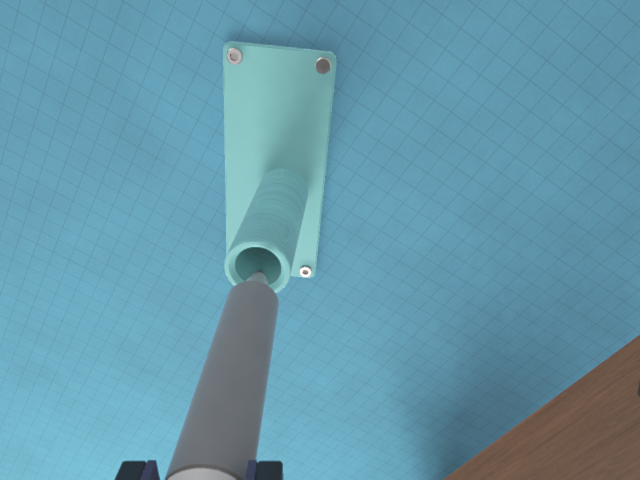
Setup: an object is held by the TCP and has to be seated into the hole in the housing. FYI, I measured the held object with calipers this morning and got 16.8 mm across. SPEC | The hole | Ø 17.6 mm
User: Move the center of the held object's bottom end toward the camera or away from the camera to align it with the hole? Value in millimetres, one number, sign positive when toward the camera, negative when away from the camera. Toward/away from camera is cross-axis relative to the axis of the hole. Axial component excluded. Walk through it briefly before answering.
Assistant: Leading end at (260, 271), hole at (257, 269)
Gap along the axis ≈ 2.8 mm
Pushed straight in, it lands at (261, 266)
Its miss has a component of 4.3 px toward the camera
Scale that way ≈ 2.23 px/mm
Offset = 4.3 / 2.23 = 1.9 mm
Answer: -1.9
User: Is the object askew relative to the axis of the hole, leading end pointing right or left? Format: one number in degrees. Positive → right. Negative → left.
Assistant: -2
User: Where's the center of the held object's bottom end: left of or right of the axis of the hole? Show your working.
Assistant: Leading end at (260, 271), hole at (257, 269)
Gap along the axis ≈ 2.8 mm
Pushed straight in, it lands at (261, 266)
Its miss has a component of 3.6 px right
Scale that way ≈ 2.74 px/mm
Offset = 3.6 / 2.74 = 1.3 mm
Answer: right
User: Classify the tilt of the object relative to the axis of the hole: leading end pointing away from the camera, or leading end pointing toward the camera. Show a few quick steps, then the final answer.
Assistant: If it were straight, the object would be seen about 36° from end-on
It's seen about 29° from end-on
Its back end leans 36 - 29 = 7° toward the camera, so its leading end points away from the camera
Answer: away
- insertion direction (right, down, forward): [0.07, -0.50, 0.86]
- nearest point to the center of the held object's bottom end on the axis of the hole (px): (255, 274)
